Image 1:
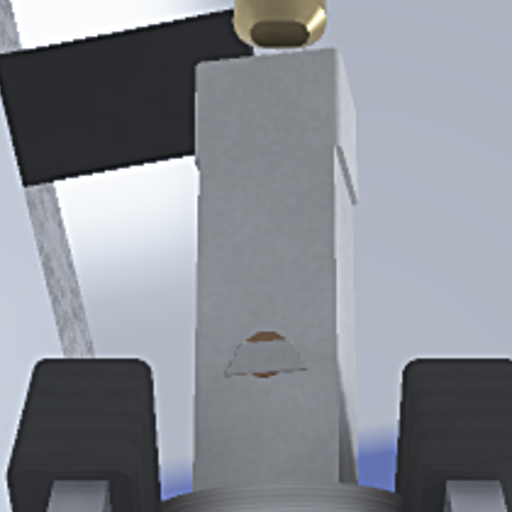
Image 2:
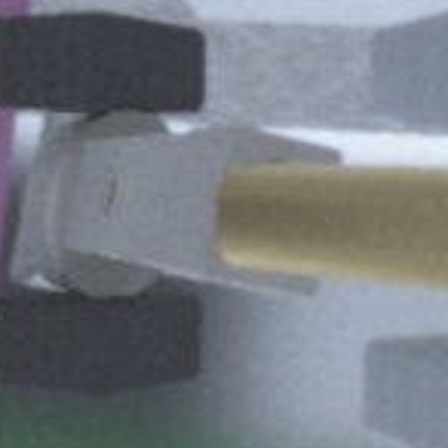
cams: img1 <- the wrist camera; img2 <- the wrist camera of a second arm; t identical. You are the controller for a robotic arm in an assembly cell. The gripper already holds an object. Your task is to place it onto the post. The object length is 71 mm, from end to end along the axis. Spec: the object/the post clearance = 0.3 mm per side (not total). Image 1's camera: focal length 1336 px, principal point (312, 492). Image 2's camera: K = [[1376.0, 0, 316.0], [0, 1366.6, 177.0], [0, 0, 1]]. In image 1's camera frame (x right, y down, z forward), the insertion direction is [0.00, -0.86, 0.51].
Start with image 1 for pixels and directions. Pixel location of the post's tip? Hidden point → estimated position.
(279, 34)

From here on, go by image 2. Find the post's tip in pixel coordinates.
(236, 215)

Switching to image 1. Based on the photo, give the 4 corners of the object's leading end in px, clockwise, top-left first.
(194, 61), (339, 44), (356, 113), (222, 127)

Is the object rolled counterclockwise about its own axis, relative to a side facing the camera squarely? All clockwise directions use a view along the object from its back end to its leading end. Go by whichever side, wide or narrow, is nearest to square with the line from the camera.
yes

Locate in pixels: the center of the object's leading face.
(278, 88)

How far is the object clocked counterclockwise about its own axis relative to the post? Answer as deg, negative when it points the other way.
11

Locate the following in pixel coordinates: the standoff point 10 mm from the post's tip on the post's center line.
(278, 108)

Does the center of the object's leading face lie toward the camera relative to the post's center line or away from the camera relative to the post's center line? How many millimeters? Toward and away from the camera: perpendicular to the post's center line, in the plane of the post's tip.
5.3 mm away

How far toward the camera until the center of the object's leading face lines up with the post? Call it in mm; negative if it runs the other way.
5.3

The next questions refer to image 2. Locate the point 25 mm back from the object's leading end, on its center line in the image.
(176, 207)

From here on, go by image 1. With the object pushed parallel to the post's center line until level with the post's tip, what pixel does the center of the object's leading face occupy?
(278, 76)

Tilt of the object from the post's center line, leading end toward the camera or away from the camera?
toward

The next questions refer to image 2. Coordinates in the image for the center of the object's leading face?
(274, 212)

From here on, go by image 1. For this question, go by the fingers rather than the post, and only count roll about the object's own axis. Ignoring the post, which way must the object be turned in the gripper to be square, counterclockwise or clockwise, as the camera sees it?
It must be turned clockwise in the gripper.

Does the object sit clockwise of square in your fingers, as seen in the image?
No

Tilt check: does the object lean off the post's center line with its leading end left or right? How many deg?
1° left

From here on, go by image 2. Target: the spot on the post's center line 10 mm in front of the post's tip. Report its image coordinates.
(172, 210)

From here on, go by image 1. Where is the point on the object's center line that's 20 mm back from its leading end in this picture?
(278, 271)

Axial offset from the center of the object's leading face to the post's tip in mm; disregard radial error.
1.6 mm

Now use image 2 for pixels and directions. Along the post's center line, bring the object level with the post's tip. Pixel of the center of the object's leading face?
(285, 213)

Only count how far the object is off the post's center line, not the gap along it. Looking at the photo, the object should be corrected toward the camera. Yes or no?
Yes

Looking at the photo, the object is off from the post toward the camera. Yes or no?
No
